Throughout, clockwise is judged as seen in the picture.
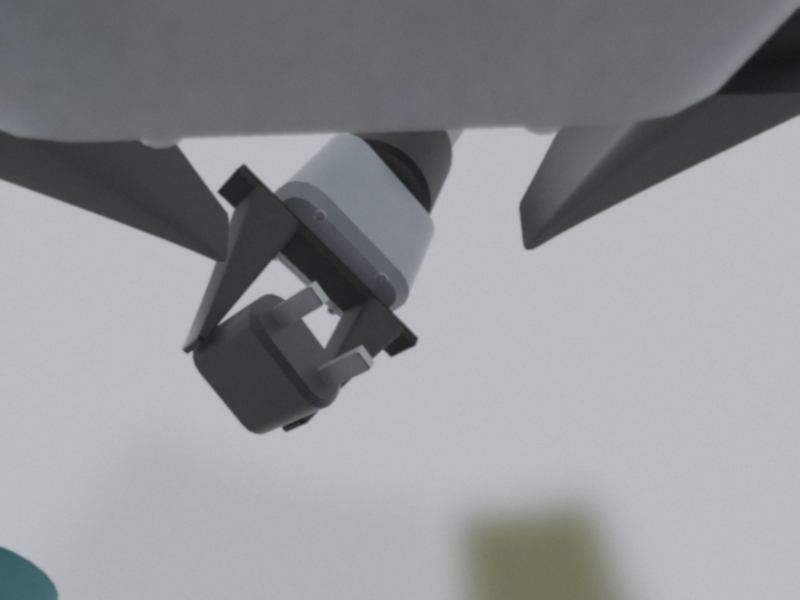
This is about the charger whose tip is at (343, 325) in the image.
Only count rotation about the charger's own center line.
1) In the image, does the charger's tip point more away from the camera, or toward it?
Toward

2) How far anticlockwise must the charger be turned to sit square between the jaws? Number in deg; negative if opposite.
12
